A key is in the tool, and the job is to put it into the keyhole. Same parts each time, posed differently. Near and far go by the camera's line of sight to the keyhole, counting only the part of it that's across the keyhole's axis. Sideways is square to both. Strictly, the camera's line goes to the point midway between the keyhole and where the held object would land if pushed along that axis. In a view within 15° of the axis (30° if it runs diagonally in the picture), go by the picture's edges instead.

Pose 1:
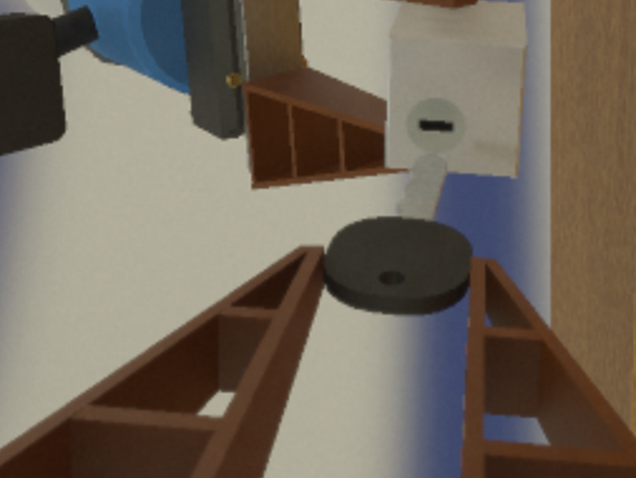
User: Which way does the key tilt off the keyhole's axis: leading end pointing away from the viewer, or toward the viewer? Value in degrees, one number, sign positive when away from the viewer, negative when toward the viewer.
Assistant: 2

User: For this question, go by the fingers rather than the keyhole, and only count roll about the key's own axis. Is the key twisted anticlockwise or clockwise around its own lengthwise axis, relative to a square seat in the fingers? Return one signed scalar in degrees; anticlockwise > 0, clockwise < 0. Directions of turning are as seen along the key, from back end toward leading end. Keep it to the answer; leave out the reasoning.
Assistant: 0

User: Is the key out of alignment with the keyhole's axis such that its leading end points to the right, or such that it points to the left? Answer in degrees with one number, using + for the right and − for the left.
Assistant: 3

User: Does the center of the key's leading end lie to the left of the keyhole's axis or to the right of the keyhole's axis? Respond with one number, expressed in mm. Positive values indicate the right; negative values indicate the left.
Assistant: 0.3

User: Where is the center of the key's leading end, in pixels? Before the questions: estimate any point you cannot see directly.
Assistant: (431, 158)

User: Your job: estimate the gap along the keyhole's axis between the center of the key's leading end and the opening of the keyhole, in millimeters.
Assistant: 12.8 mm

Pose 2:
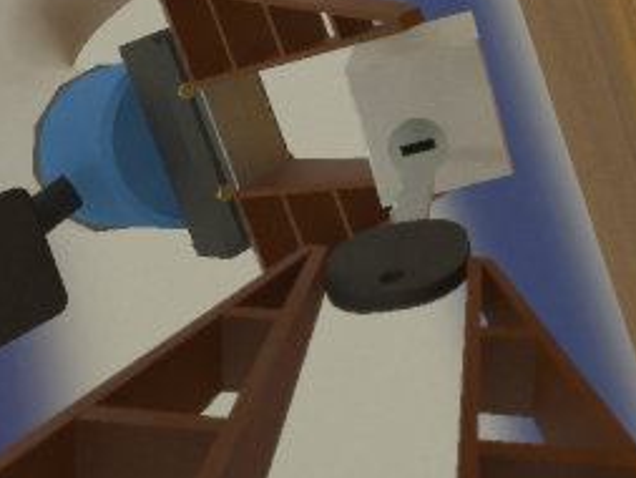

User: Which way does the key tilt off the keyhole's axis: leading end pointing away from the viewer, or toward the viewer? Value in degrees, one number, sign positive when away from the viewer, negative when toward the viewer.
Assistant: -1

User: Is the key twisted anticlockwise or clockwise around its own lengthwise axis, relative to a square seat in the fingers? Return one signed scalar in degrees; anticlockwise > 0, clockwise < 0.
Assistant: 13

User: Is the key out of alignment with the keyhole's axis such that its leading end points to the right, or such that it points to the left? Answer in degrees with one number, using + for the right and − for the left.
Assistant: 4

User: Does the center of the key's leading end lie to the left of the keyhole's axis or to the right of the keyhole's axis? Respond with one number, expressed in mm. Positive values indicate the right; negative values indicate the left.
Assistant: 0.3

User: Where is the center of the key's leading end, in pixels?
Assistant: (419, 167)

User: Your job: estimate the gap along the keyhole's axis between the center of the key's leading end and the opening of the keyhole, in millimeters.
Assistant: 8.3 mm

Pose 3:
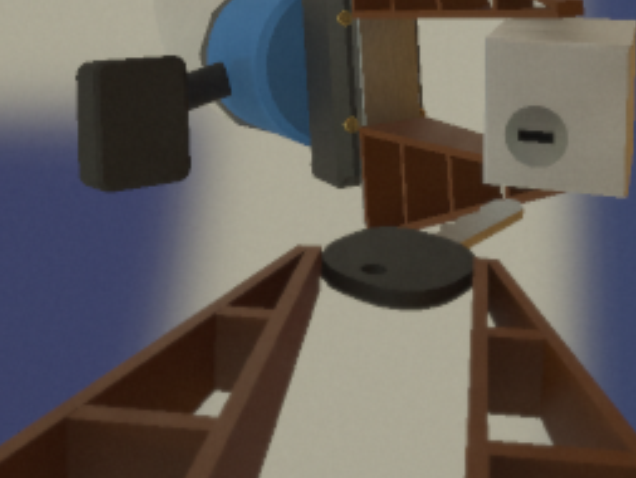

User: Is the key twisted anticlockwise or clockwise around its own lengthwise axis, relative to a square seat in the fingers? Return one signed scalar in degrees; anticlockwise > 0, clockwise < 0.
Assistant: -2

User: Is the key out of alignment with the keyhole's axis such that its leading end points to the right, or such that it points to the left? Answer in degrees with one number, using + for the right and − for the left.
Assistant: 18

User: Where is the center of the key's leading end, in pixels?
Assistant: (514, 205)

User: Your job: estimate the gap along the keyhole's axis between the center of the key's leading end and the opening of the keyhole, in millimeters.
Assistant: 8.3 mm

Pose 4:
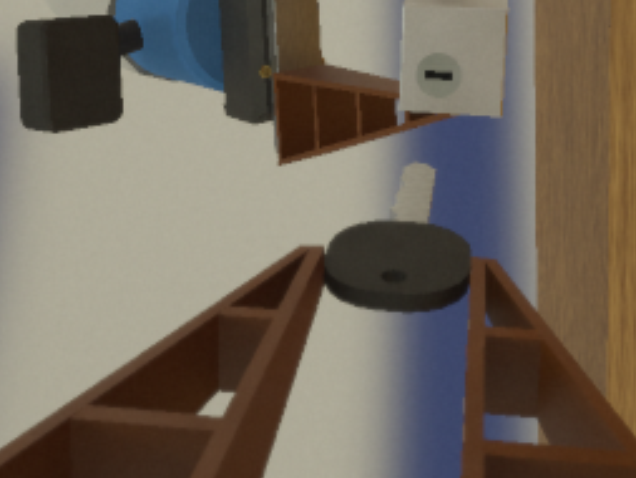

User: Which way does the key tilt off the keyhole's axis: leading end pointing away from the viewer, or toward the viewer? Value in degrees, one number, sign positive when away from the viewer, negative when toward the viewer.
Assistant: 0

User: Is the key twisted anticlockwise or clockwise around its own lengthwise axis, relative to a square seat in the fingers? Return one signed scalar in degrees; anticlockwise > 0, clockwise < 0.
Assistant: 0

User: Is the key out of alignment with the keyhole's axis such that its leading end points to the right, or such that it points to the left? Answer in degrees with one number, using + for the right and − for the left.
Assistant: 0

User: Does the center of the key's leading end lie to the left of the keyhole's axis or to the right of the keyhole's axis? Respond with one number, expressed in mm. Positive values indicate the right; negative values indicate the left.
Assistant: 0.0

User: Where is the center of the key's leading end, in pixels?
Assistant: (418, 167)

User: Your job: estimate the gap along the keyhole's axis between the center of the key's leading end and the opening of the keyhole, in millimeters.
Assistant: 67.6 mm

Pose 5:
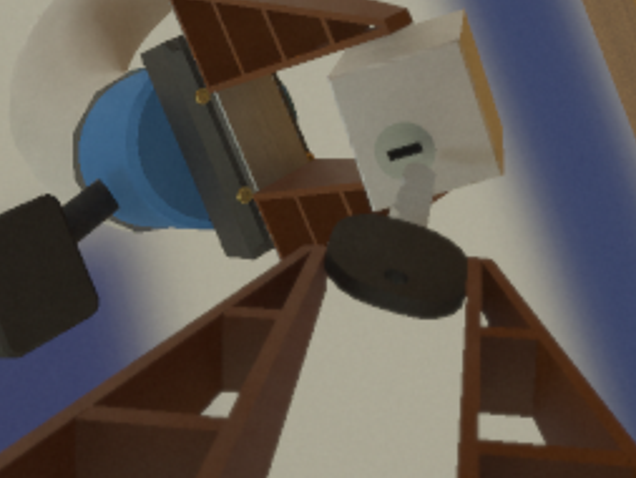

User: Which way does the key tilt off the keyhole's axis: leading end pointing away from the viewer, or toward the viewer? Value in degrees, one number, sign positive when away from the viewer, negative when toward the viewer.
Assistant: 0

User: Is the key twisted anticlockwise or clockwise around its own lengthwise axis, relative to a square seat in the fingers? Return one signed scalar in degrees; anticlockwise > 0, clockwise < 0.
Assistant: -13

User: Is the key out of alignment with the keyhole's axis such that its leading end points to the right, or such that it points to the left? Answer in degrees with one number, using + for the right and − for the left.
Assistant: 0

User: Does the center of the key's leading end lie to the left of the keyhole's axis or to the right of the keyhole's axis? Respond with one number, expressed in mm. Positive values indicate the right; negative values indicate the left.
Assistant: 3.7

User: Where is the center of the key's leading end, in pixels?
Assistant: (418, 167)

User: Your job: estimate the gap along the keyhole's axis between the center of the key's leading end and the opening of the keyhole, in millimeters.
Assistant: 6.2 mm

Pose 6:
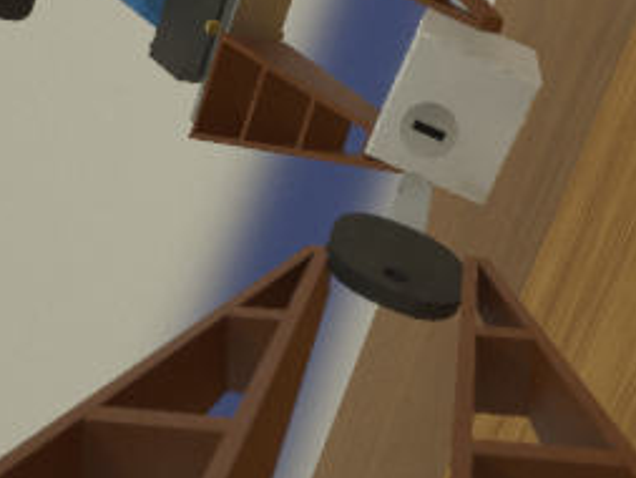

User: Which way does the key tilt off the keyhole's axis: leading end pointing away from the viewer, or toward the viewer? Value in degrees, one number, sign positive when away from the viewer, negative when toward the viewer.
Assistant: 3

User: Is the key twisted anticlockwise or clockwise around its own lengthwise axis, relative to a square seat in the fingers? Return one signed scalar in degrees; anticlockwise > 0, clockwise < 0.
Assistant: -20

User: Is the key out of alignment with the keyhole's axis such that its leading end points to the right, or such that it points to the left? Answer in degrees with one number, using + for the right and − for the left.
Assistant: 0

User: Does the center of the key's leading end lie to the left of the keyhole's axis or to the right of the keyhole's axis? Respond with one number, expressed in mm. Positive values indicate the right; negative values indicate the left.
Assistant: -0.8

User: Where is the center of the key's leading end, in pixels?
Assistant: (415, 177)

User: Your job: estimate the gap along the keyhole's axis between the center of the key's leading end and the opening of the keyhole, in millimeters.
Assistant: 15.8 mm

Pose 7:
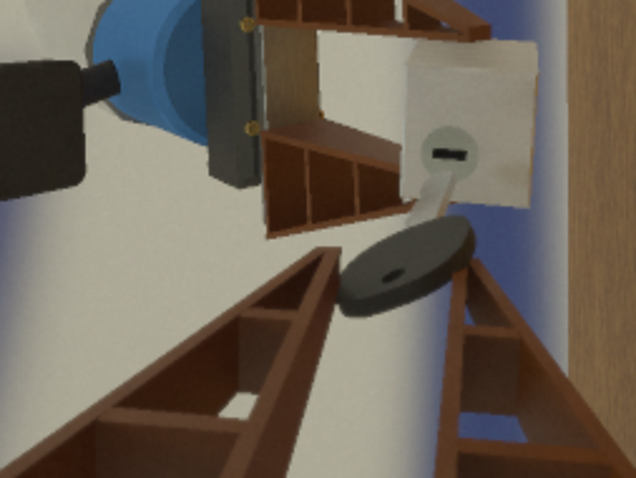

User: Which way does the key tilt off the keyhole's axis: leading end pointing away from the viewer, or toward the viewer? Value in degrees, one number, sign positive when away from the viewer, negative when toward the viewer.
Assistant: 1

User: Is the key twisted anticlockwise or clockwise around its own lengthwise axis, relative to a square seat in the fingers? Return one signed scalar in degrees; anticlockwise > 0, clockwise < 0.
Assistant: 27

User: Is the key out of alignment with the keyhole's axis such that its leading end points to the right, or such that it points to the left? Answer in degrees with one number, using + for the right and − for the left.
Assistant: 3

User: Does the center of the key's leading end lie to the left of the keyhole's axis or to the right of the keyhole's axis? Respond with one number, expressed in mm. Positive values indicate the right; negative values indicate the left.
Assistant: -0.7

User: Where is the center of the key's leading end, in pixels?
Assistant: (440, 176)

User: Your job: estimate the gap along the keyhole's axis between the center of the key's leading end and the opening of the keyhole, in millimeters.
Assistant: 16.1 mm

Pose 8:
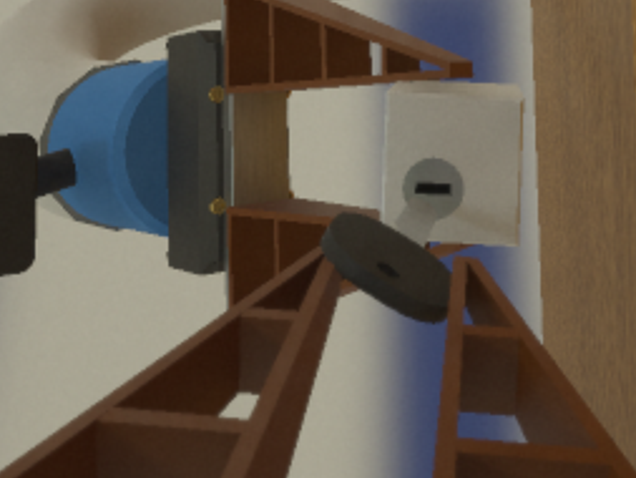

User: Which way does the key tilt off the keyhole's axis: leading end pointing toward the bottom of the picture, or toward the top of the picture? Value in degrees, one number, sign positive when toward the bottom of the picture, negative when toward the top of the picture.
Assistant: 0

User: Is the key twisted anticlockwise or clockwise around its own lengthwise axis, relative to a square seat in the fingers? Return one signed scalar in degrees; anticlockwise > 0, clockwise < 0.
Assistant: -27

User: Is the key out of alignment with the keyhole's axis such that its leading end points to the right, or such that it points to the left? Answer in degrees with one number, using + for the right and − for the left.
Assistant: 3

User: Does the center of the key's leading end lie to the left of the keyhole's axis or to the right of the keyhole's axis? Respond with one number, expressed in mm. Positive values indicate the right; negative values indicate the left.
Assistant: -1.8

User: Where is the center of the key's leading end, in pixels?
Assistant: (422, 205)

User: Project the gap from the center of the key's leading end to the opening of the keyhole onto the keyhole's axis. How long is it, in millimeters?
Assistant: Hard to tell when looking along the axis: about 0 to 16 mm. A side view would settle it.
